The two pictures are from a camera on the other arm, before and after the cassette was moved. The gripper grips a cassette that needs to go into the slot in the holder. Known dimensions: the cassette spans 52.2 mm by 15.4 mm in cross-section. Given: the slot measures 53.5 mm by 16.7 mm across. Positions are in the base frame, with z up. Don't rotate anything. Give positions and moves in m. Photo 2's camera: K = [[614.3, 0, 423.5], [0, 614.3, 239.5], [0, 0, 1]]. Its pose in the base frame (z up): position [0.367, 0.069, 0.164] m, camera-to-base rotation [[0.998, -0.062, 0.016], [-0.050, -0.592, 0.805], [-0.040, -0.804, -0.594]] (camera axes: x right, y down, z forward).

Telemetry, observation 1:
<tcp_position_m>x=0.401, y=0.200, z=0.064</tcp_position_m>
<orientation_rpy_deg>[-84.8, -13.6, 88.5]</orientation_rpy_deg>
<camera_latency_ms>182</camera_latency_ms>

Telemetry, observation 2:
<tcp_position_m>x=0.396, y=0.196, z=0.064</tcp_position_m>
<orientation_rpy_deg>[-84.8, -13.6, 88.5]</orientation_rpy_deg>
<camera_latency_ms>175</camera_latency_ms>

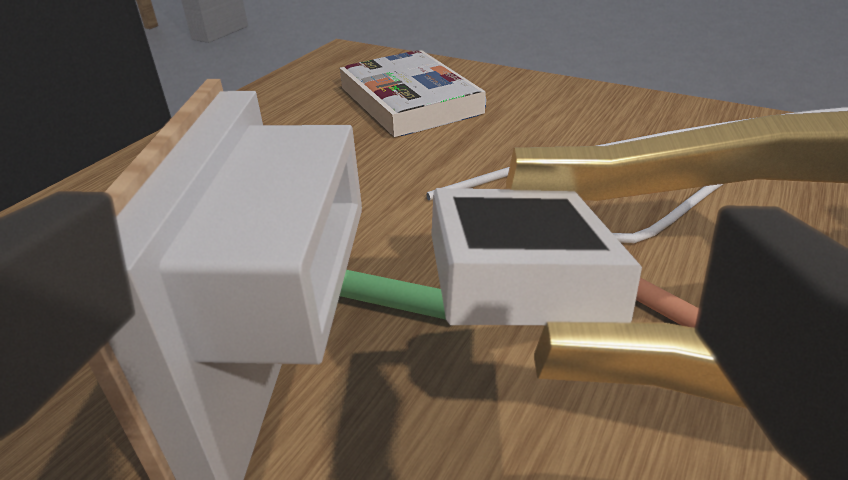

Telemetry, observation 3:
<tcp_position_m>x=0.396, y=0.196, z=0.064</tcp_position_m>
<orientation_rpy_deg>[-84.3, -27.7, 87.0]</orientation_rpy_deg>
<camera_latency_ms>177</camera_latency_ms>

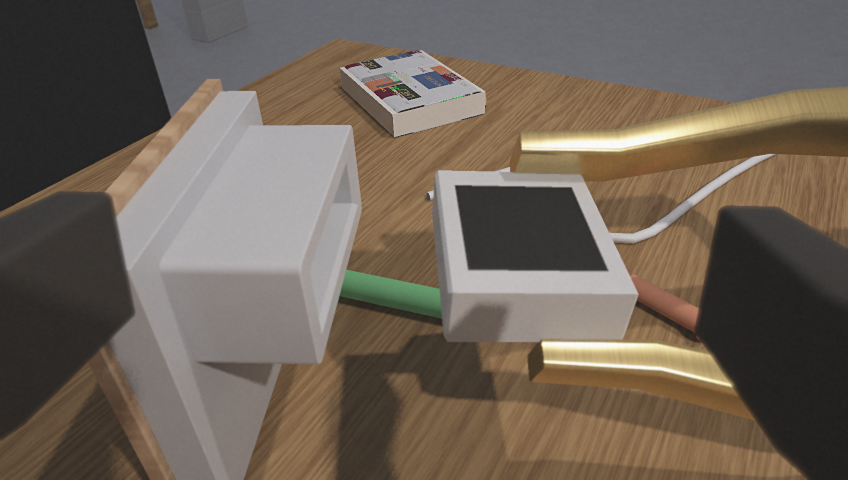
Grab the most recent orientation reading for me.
[-84.3, -27.7, 87.0]
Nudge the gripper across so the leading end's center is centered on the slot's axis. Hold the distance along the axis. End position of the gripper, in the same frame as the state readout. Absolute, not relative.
x=0.396, y=0.199, z=0.066
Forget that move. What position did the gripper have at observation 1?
x=0.401, y=0.200, z=0.064
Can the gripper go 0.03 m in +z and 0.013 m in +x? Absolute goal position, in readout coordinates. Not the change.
x=0.409, y=0.196, z=0.094
